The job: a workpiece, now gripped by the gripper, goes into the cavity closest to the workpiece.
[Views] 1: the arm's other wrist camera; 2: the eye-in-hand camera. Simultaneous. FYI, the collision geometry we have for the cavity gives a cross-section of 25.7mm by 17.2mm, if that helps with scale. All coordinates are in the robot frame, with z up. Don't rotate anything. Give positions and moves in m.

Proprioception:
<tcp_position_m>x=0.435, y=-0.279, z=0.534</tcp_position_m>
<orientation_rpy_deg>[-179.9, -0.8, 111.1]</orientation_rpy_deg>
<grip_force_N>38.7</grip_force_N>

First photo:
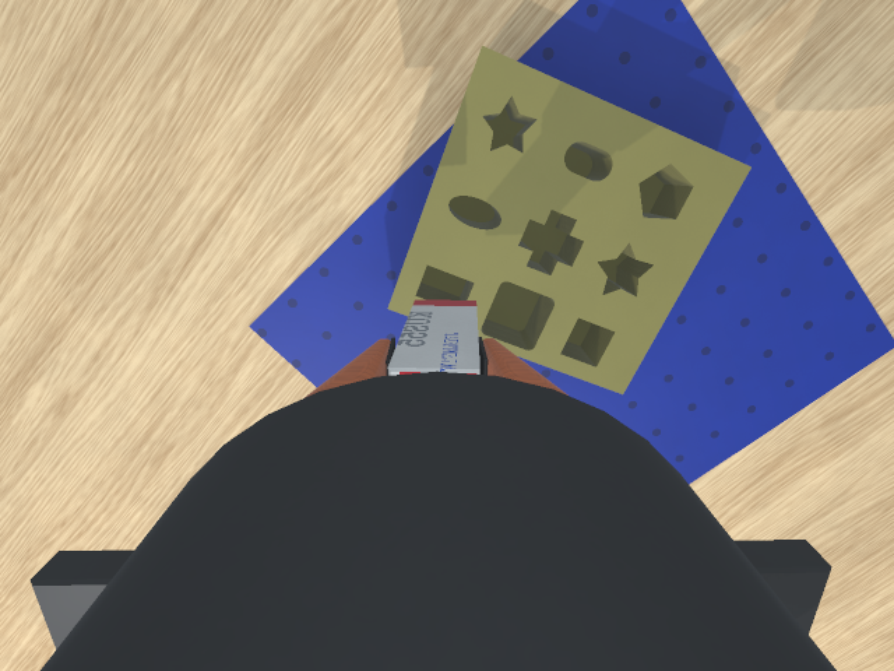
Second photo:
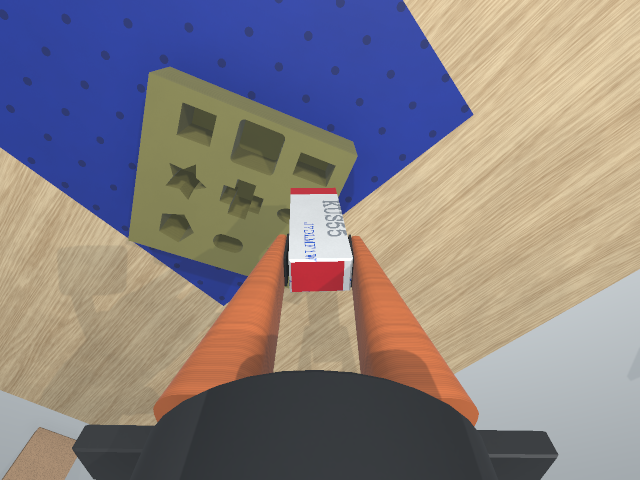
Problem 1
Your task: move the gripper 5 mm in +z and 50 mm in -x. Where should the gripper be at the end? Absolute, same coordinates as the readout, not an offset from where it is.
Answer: x=0.385, y=-0.279, z=0.539
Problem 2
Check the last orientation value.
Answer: [-179.9, -0.8, 111.1]
